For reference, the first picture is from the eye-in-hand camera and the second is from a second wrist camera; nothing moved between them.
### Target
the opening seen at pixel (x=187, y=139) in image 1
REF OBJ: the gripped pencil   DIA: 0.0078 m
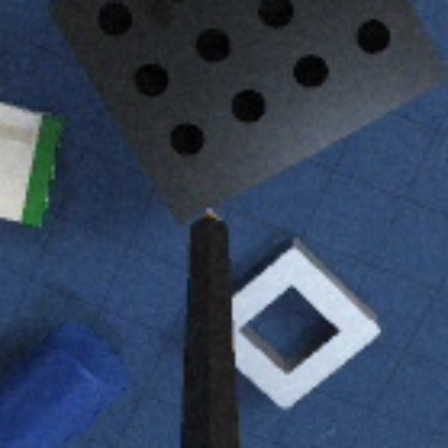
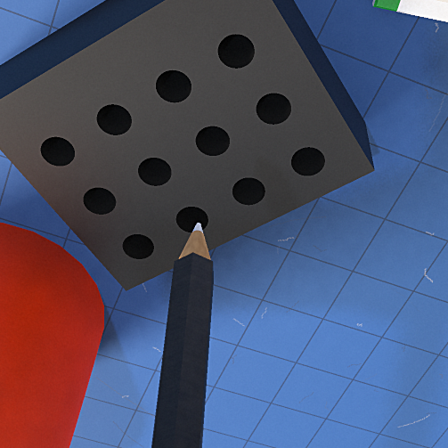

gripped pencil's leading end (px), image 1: (208, 210)
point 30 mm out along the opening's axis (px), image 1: (181, 175)
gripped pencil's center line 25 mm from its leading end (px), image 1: (209, 257)
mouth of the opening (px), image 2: (236, 51)
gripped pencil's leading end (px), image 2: (198, 224)
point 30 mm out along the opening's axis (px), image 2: (235, 115)
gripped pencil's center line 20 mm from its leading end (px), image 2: (191, 293)
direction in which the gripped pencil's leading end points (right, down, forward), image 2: [0.02, -0.65, 0.76]
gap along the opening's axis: 63.9 mm
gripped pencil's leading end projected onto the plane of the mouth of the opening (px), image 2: (208, 65)
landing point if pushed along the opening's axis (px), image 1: (213, 126)
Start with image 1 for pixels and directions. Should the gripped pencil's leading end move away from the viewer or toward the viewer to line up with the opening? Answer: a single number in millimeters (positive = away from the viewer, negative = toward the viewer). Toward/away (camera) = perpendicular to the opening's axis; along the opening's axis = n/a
4.2
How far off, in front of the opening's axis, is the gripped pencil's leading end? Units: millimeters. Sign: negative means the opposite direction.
4.2
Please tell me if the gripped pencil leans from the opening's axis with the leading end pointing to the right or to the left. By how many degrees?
left, 1°
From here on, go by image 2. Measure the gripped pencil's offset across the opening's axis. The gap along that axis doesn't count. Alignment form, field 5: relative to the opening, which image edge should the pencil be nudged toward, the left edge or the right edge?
Right edge
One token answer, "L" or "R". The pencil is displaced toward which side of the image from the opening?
L
